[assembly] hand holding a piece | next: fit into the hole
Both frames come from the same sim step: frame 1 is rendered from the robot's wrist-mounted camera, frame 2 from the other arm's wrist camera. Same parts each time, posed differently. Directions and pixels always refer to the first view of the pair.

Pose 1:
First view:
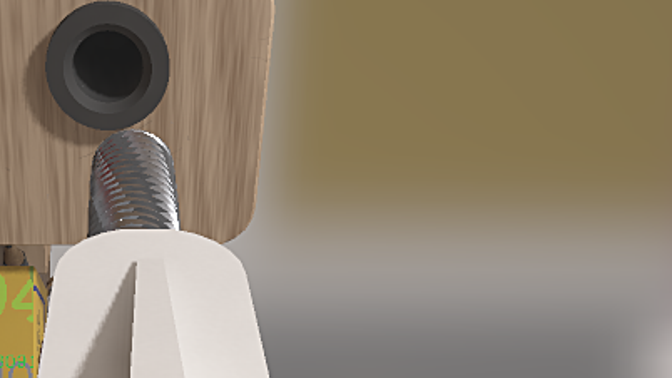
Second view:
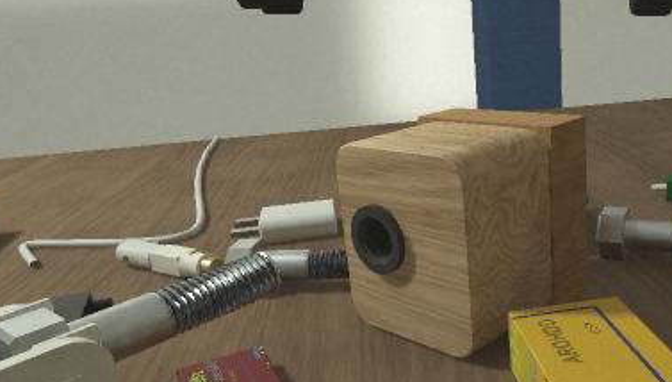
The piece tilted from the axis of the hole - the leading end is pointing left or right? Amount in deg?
right, 0.1 degrees

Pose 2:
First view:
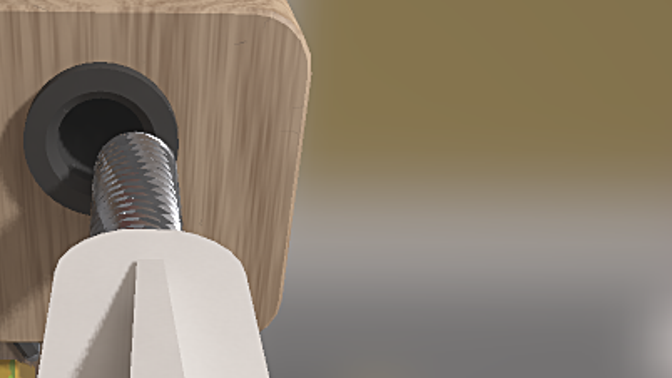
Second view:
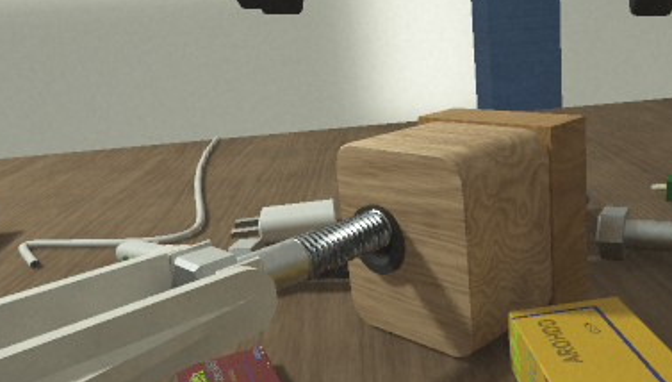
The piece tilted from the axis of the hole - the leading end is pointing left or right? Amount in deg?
0.0 degrees

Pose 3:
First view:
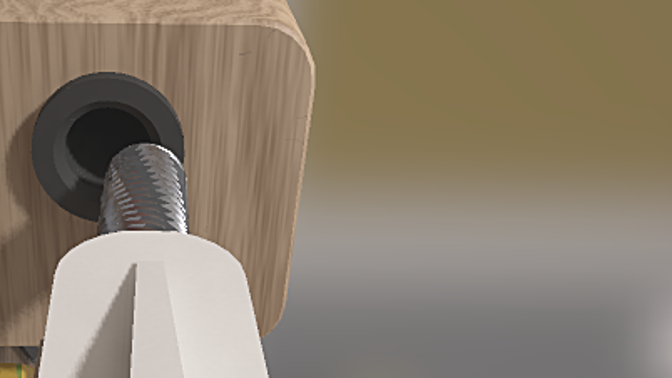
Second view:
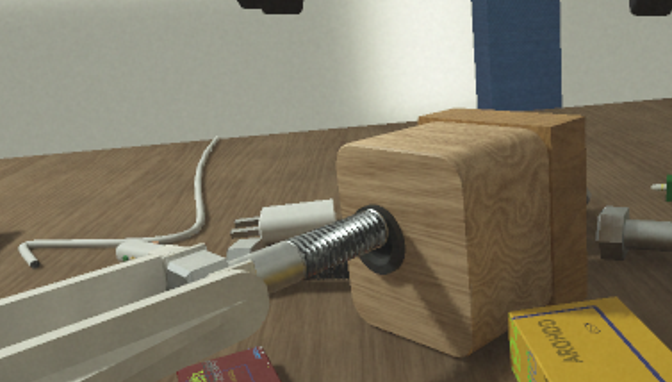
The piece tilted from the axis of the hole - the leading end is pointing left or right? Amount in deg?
right, 1.6 degrees

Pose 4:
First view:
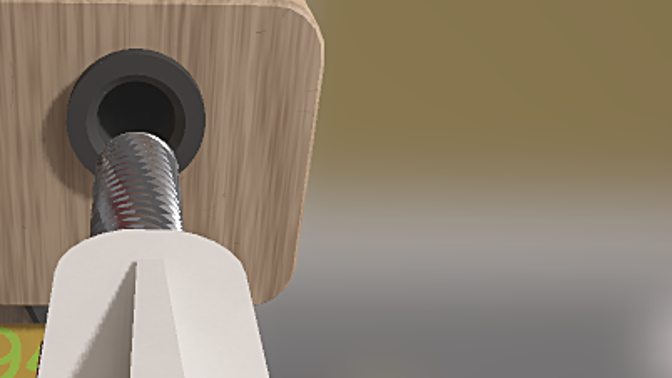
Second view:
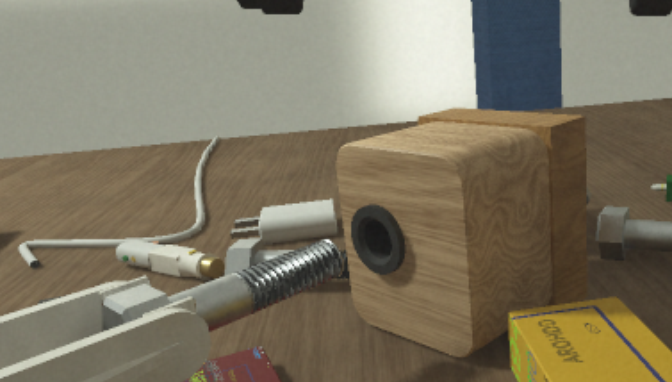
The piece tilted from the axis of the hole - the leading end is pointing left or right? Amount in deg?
0.0 degrees
